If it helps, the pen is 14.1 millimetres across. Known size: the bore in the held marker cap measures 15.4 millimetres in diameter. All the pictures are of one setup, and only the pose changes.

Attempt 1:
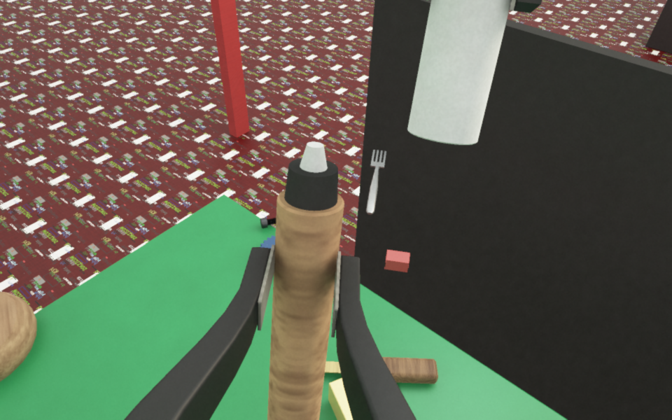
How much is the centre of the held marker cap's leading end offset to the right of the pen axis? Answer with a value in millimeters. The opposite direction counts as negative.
31.2

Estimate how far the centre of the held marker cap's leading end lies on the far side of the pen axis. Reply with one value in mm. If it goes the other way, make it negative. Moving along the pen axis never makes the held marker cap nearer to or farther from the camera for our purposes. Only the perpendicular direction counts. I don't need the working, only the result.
5.8

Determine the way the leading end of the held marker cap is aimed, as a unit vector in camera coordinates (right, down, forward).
[-0.13, 0.92, 0.36]

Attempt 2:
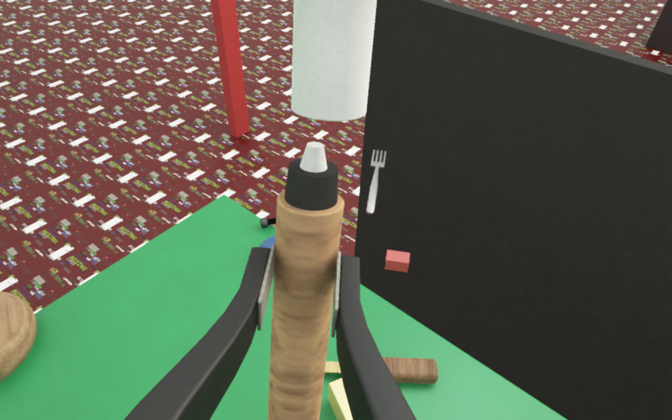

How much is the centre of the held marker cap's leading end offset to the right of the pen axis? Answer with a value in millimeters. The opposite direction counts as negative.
2.5

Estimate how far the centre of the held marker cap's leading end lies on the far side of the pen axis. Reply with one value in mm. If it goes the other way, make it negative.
-3.5

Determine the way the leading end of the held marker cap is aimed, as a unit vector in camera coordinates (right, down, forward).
[-0.07, 0.89, 0.44]

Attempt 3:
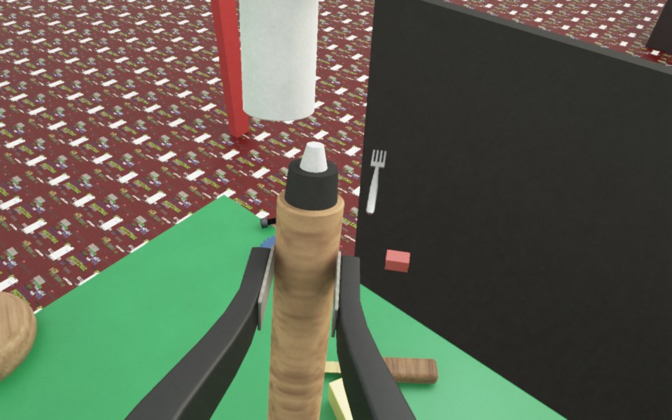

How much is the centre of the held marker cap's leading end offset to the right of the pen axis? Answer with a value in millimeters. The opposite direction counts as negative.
-9.6

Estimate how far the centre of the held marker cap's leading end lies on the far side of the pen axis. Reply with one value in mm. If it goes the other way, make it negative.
3.8

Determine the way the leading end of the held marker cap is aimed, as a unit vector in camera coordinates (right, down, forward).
[-0.06, 0.87, 0.49]

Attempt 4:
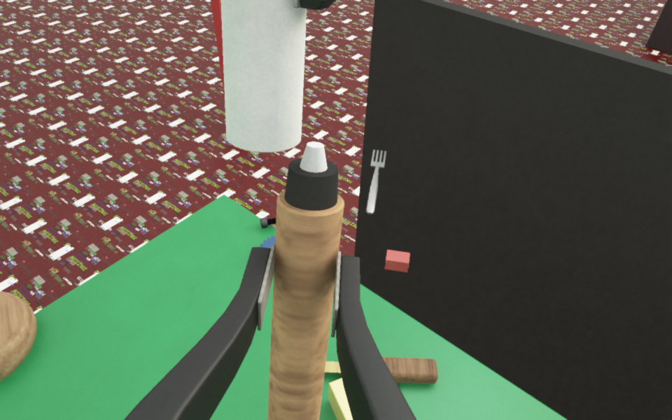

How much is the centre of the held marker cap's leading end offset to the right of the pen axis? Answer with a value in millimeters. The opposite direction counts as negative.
-12.5

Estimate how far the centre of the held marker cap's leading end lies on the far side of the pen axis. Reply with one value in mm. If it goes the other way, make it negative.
-4.0

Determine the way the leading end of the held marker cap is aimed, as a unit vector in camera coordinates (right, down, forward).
[-0.08, 0.86, 0.50]

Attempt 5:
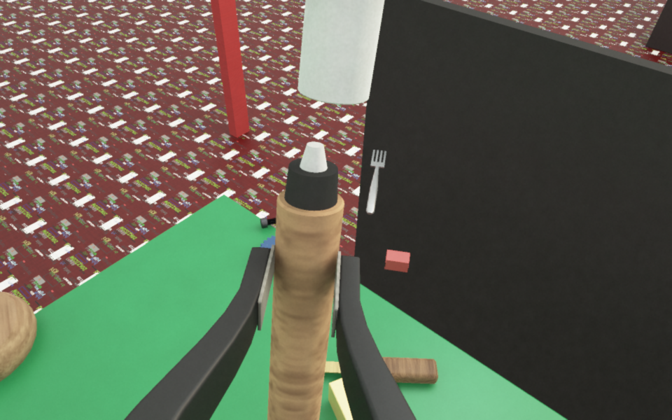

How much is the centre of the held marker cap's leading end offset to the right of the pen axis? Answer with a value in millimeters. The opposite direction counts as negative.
3.4

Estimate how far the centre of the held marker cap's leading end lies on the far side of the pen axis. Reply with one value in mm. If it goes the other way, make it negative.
3.9

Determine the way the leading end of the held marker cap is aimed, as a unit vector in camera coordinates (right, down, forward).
[-0.13, 0.87, 0.49]

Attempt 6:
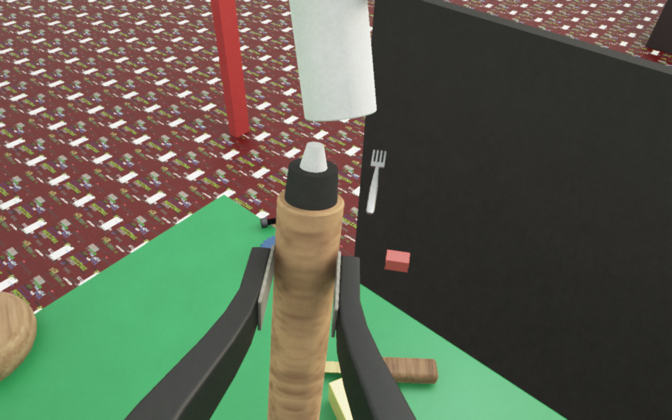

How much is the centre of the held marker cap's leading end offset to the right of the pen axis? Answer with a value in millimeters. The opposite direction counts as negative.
5.6

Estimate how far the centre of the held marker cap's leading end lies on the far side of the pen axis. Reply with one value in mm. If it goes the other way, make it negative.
0.6

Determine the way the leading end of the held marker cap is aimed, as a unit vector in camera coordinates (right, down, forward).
[0.11, 0.94, 0.33]

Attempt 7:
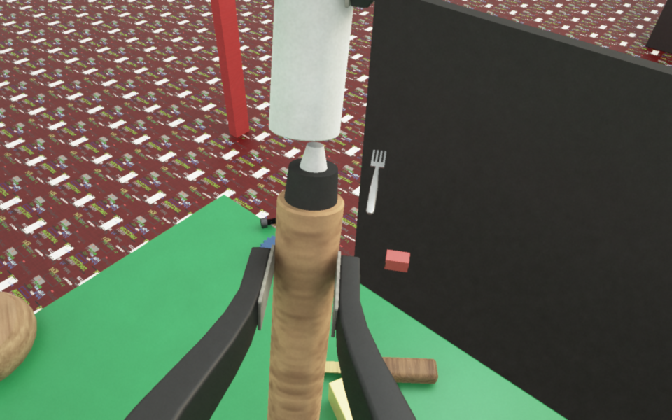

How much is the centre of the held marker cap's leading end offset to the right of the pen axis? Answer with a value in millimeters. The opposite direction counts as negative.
-3.0

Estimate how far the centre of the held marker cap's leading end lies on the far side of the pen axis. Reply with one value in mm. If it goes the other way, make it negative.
1.1

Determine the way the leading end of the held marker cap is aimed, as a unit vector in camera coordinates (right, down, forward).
[-0.10, 0.90, 0.43]

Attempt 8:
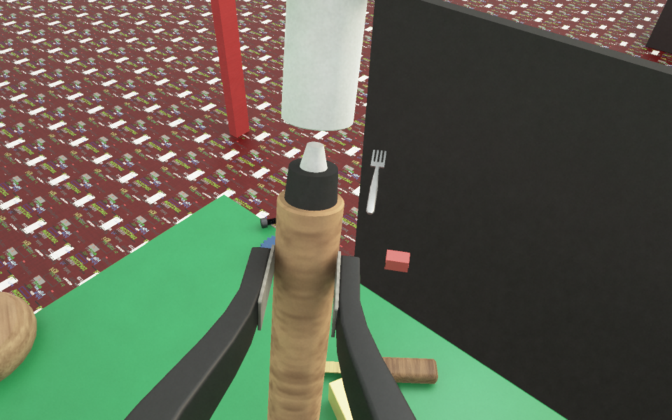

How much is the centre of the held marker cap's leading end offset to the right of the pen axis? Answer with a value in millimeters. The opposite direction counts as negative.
0.0

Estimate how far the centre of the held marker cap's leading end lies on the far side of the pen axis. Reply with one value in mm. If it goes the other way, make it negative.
0.0

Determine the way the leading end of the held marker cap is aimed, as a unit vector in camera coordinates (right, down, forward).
[-0.10, 0.88, 0.46]
